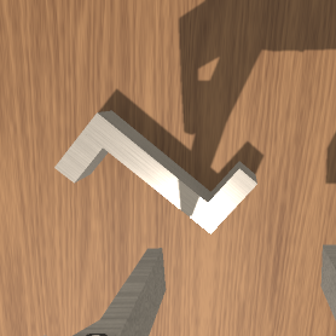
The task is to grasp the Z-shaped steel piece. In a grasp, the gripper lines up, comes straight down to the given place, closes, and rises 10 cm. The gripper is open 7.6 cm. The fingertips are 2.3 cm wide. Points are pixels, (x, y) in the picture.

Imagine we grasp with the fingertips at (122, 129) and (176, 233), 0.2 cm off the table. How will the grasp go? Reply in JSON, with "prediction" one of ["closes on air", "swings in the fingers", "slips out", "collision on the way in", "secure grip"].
{"prediction": "collision on the way in"}
